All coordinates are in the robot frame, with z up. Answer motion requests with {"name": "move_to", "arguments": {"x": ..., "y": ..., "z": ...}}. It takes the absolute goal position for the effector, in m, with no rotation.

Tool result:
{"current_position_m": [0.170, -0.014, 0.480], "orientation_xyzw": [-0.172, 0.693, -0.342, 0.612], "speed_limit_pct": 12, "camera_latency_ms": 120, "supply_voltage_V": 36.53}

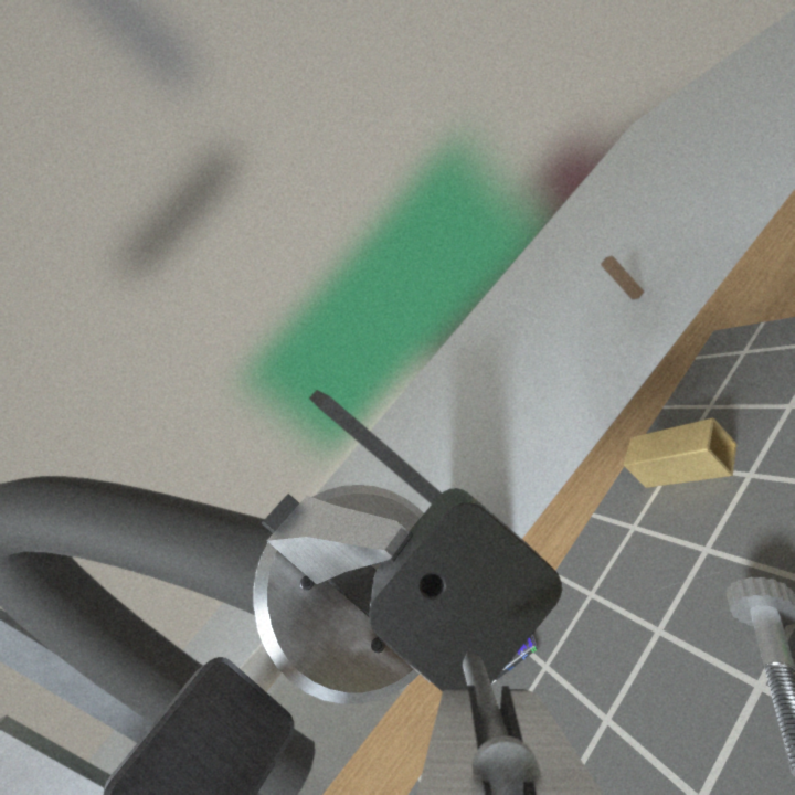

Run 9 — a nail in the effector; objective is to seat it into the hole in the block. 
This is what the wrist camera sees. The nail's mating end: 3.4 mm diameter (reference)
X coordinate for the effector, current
0.170
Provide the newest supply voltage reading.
36.53 V
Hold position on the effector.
{"name": "move_to", "arguments": {"x": 0.170, "y": -0.014, "z": 0.480}}
